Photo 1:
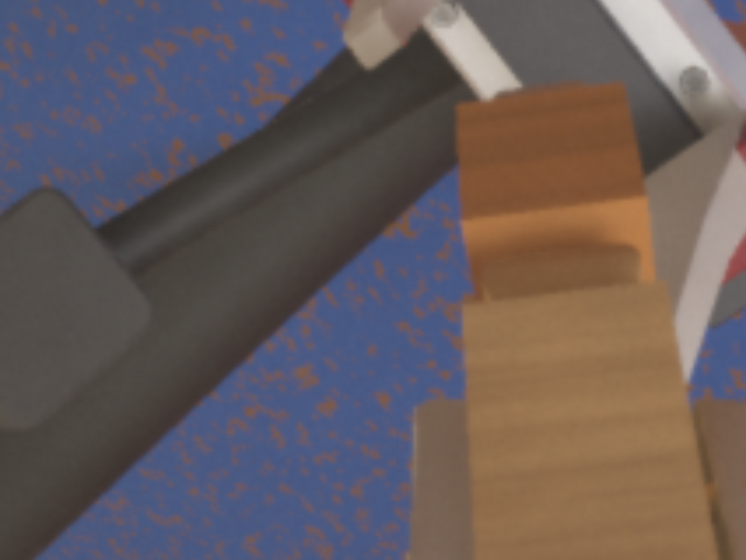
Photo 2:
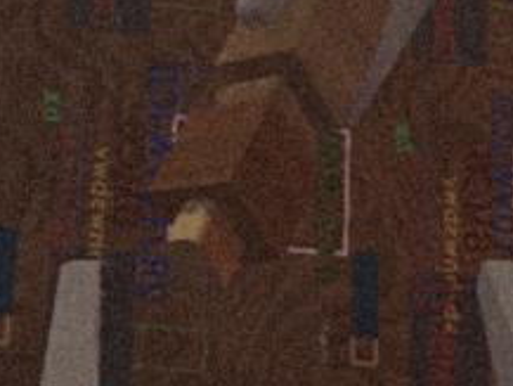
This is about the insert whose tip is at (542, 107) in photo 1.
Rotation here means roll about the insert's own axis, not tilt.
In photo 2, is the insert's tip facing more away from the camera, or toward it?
Toward
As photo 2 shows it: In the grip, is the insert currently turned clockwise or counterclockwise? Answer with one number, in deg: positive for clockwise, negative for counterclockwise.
9.8
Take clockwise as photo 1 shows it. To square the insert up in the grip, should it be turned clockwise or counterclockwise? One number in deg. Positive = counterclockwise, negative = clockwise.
-9.8
